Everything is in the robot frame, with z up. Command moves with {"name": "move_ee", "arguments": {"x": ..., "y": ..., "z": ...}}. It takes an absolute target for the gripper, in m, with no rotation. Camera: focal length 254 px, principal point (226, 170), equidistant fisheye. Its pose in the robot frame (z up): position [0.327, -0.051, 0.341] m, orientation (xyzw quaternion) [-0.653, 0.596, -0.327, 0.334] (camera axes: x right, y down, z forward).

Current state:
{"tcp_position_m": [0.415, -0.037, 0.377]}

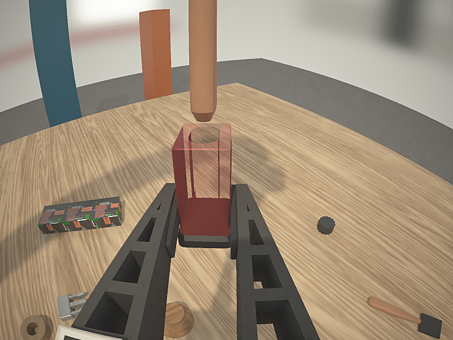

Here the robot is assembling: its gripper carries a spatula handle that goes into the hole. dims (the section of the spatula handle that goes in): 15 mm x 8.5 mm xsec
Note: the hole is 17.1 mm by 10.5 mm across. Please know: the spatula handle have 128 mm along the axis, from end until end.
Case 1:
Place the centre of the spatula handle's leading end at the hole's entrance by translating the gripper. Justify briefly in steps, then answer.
Now at [0.415, -0.037, 0.377]
Move by [-0.002, 0.000, -0.006]
x: 0.415 - 0.002 = 0.413
y: -0.037 + 0.000 = -0.037
z: 0.377 - 0.006 = 0.371
=> {"name": "move_ee", "arguments": {"x": 0.413, "y": -0.037, "z": 0.371}}

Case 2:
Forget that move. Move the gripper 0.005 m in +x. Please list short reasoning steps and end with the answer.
Now at [0.415, -0.037, 0.377]
Move by [0.005, 0.000, 0.000]
x: 0.415 + 0.005 = 0.420
y: -0.037 + 0.000 = -0.037
z: 0.377 + 0.000 = 0.377
=> {"name": "move_ee", "arguments": {"x": 0.420, "y": -0.037, "z": 0.377}}
